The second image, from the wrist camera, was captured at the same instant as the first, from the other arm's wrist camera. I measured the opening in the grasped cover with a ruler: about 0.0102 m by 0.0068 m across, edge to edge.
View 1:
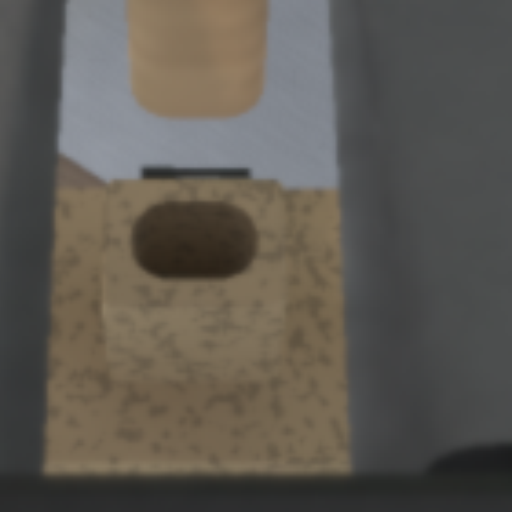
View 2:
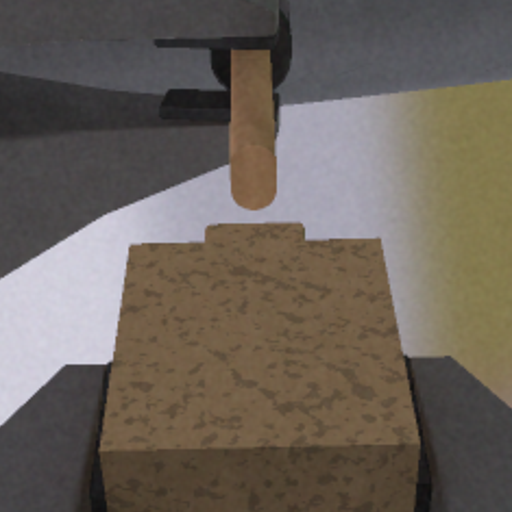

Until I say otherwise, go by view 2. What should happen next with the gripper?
It's lined up and straight, so guide it straight on.
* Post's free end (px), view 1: (197, 80)
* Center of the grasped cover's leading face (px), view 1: (194, 239)
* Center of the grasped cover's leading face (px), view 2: (255, 277)
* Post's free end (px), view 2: (253, 178)
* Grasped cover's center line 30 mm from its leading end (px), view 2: (259, 449)
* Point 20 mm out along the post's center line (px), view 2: (255, 258)
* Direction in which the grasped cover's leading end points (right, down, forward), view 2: [-0.01, -0.62, 0.78]
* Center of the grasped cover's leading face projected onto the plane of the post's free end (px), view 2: (253, 180)
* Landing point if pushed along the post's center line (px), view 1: (193, 80)
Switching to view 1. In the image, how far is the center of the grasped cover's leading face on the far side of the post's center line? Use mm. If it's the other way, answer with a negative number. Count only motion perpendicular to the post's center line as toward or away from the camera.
0
